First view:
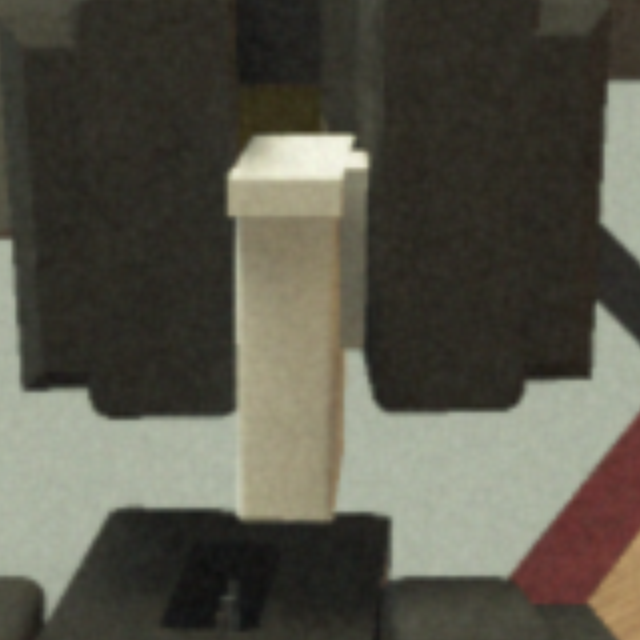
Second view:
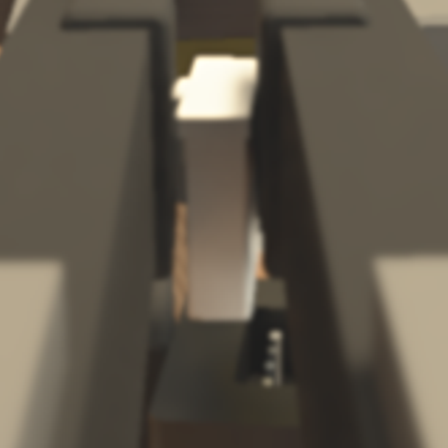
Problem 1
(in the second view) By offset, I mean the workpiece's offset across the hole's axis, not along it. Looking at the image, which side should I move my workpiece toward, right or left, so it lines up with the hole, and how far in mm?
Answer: Right, 4.3 mm

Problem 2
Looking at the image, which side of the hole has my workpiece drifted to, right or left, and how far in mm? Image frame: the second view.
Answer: Left, 4.3 mm

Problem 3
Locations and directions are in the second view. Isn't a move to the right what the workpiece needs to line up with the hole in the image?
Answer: Yes

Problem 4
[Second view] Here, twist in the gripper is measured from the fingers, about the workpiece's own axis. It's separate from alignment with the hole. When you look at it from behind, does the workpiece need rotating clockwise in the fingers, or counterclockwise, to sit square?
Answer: counterclockwise

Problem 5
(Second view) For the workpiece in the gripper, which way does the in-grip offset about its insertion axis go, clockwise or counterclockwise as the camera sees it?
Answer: clockwise

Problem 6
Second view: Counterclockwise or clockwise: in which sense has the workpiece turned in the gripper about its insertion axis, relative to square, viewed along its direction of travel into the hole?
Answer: Clockwise
